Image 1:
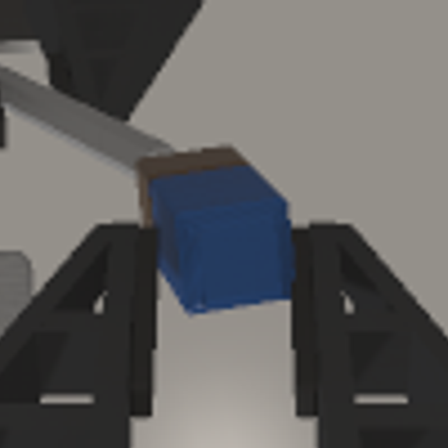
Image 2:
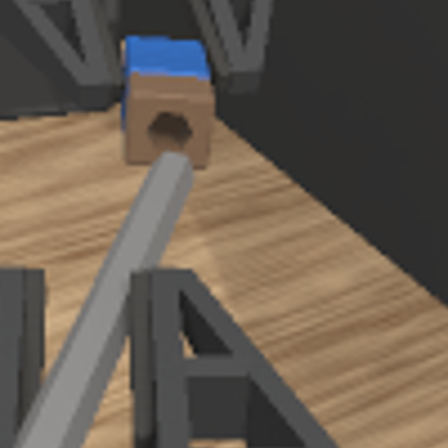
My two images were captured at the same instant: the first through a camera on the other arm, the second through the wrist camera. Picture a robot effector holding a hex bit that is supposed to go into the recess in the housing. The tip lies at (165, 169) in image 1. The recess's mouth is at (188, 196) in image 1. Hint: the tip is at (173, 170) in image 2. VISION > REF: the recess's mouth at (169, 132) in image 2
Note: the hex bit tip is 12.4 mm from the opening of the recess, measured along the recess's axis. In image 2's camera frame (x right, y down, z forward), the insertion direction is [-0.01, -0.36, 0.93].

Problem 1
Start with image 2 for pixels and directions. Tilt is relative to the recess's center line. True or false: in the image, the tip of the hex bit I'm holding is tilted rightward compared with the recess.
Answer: True

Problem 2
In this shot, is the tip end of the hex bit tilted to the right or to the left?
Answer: It's tilted to the right.

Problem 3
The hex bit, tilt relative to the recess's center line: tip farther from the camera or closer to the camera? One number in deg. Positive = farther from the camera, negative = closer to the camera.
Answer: 3

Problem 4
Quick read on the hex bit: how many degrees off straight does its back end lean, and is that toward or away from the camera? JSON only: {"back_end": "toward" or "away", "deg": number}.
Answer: {"back_end": "toward", "deg": 3}
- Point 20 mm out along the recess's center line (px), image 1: (155, 153)
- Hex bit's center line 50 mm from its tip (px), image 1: (22, 96)
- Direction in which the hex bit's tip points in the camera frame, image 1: [0.42, 0.16, -0.89]
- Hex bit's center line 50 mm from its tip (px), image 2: (80, 374)
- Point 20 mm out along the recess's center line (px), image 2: (178, 197)
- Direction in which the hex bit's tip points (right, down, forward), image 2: [0.21, -0.35, 0.91]
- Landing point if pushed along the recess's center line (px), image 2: (168, 132)
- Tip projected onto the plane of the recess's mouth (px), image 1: (187, 196)
